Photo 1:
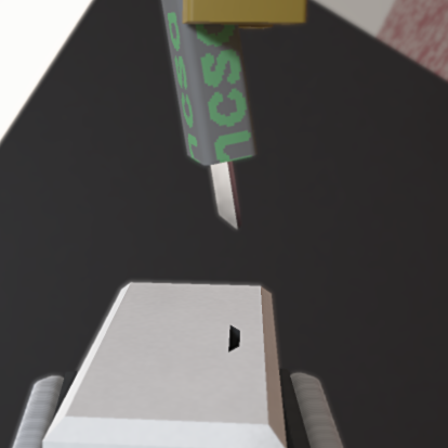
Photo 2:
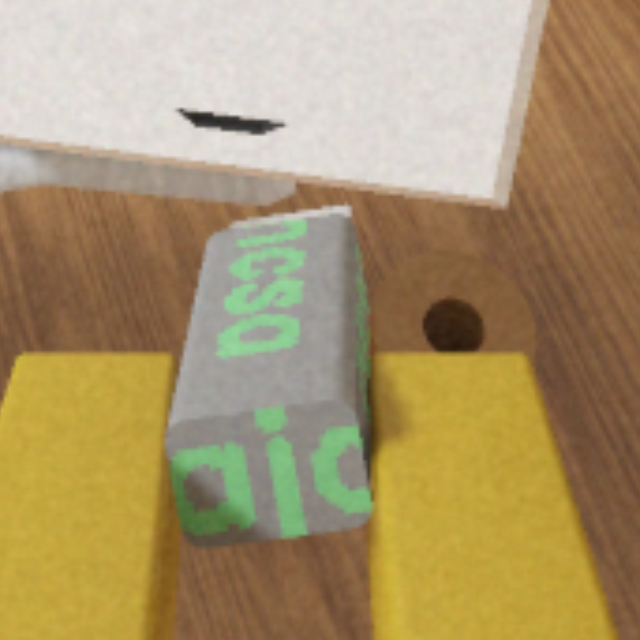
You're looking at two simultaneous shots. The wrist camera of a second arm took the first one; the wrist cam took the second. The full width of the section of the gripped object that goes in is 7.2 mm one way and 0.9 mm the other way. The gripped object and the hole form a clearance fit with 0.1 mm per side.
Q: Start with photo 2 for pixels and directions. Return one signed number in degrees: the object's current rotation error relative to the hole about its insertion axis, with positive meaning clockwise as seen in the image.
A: -18
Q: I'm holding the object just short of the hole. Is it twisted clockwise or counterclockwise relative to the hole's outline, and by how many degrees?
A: Counterclockwise, 18 degrees.
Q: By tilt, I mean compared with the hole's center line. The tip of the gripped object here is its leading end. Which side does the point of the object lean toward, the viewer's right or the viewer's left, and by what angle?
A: The viewer's right, 3°
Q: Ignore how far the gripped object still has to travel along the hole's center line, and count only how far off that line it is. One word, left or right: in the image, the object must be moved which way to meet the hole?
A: left
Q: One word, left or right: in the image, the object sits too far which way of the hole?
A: right
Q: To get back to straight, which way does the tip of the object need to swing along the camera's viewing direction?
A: Toward the camera
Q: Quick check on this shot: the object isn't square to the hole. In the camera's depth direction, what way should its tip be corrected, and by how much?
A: Toward the camera, 10°
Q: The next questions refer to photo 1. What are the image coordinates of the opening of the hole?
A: (234,338)
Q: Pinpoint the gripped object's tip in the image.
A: (231,221)
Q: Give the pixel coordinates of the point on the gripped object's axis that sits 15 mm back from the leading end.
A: (210,85)
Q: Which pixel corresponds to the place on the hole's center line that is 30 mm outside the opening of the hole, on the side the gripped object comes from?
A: (239,51)
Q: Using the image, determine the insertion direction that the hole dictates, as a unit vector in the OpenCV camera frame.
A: [-0.01, 0.99, 0.15]
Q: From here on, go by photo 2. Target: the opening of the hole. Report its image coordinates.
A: (230,123)
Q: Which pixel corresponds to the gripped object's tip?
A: (291,220)
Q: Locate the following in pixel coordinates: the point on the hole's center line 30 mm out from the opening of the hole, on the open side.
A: (216,421)
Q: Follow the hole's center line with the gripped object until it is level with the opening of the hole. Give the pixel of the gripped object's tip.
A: (290,123)
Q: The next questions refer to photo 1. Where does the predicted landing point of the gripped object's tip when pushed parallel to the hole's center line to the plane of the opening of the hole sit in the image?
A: (230,324)
